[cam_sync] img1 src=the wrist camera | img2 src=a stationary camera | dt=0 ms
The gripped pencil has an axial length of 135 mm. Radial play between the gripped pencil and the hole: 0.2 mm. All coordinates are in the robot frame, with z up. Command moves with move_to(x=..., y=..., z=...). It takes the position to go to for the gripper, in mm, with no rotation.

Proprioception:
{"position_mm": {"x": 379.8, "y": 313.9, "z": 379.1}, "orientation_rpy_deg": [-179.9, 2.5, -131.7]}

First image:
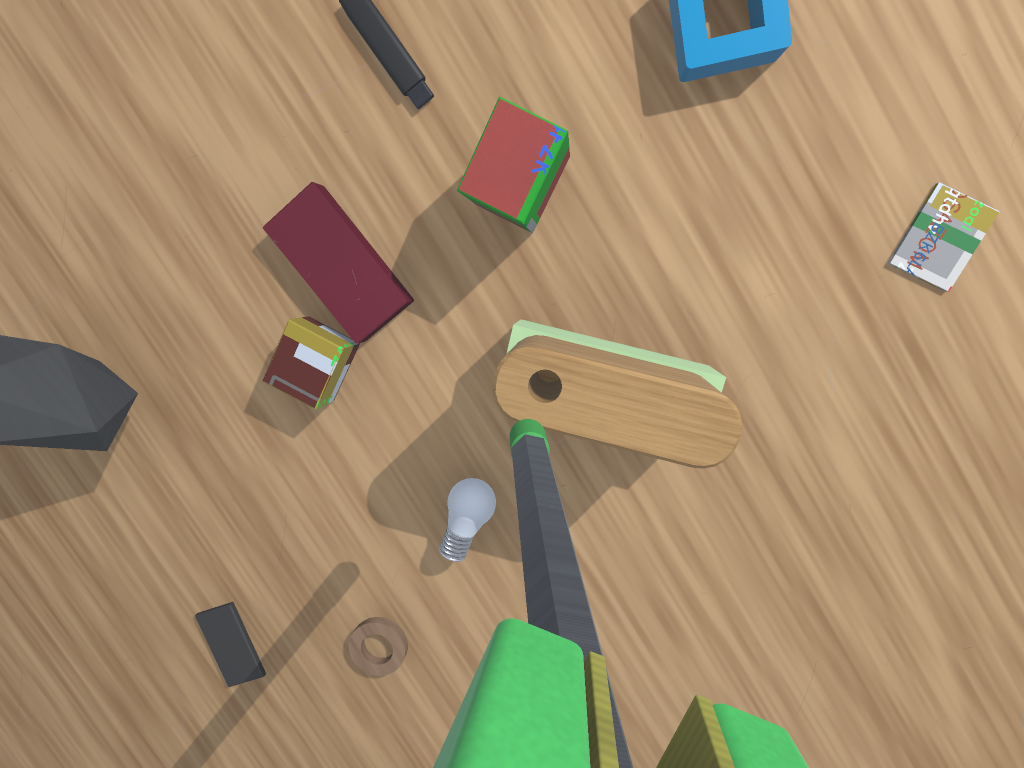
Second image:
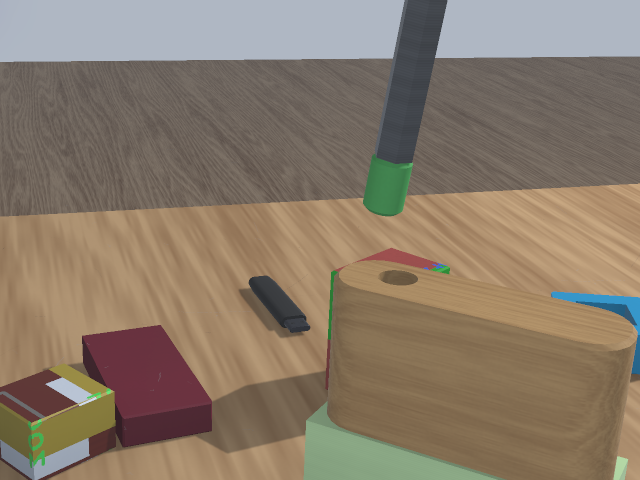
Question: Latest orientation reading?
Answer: [-179.9, 2.5, -131.7]
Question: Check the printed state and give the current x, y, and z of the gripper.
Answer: {"x": 379.8, "y": 313.9, "z": 379.1}
